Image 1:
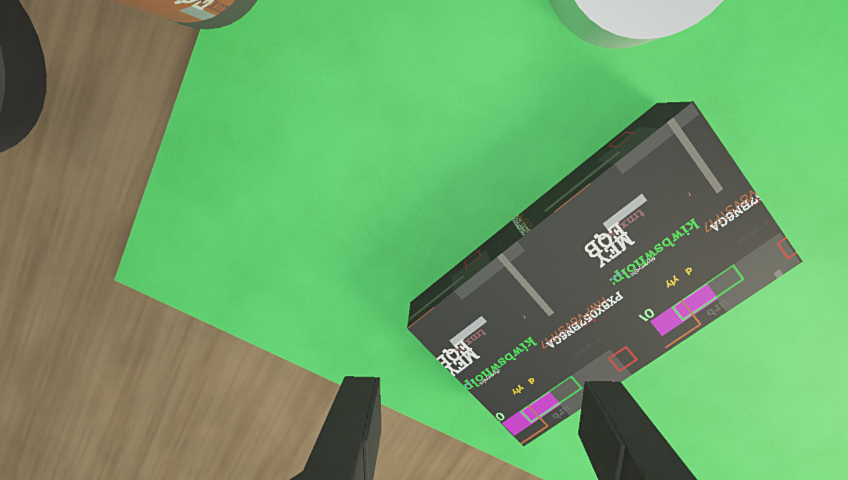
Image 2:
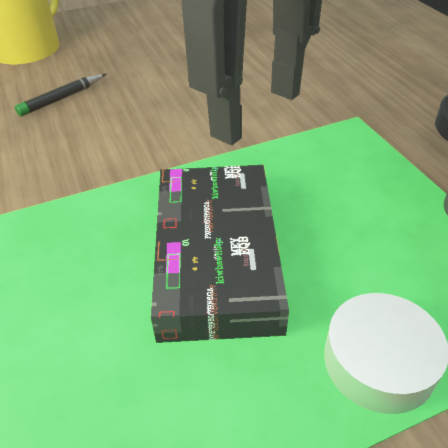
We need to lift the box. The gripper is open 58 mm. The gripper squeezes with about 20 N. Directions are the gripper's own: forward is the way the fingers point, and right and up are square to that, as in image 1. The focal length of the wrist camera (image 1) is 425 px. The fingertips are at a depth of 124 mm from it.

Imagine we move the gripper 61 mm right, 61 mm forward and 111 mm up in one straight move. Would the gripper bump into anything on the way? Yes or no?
No
